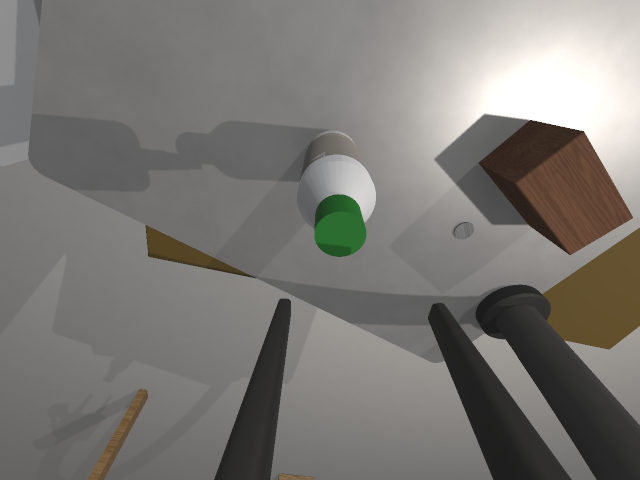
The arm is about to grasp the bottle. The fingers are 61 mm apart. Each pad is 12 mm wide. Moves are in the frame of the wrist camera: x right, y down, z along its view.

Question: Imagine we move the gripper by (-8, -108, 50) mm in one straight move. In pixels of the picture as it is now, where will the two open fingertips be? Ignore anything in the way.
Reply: (287, 113) and (385, 117)

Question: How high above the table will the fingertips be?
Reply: 98 mm

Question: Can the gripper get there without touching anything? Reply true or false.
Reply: true
